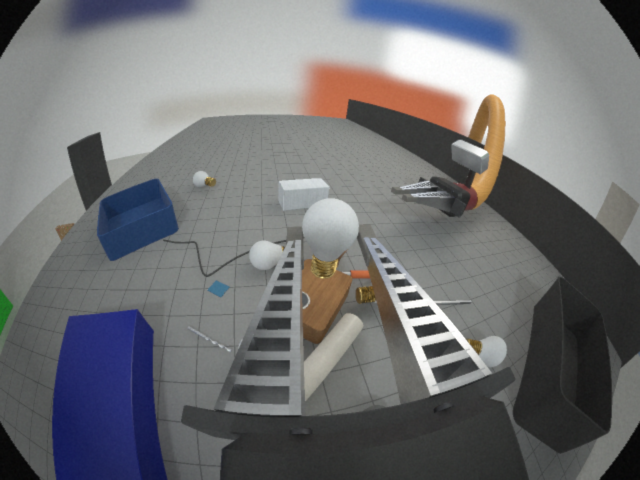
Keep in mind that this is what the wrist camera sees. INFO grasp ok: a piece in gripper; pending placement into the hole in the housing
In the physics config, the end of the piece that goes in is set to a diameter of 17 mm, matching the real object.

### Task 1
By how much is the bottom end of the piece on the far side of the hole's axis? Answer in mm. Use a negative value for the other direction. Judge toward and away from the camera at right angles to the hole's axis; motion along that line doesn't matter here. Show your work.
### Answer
Leading end at [323, 270], hole at [297, 299]
Gap along the axis ≈ 49.5 mm
Pushed straight in, it lands at [316, 311]
Its miss has a component of 9.4 px toward the camera
Scale that way ≈ 0.93 px/mm
Offset = 9.4 / 0.93 = 10.1 mm
So: -10.1
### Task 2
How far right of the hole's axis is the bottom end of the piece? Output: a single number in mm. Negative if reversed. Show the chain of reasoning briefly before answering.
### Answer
Leading end at [323, 270], hole at [297, 299]
Gap along the axis ≈ 49.5 mm
Pushed straight in, it lands at [316, 311]
Its miss has a component of 19.5 px right
Scale that way ≈ 1.17 px/mm
Offset = 19.5 / 1.17 = 16.7 mm
So: +16.7
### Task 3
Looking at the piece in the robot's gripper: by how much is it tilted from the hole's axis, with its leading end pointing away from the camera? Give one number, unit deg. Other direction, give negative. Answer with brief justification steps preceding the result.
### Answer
If it were straight, the piece would be seen about 45° from end-on
It's seen about 43° from end-on
Its top leans 45 - 43 = 2° toward the camera, so its leading end points away from the camera
So: +2
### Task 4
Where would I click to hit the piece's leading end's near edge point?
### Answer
[322, 278]
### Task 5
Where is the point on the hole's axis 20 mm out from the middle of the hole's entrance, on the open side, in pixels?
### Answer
[298, 284]
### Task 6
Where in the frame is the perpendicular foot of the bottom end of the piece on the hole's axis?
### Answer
[300, 257]
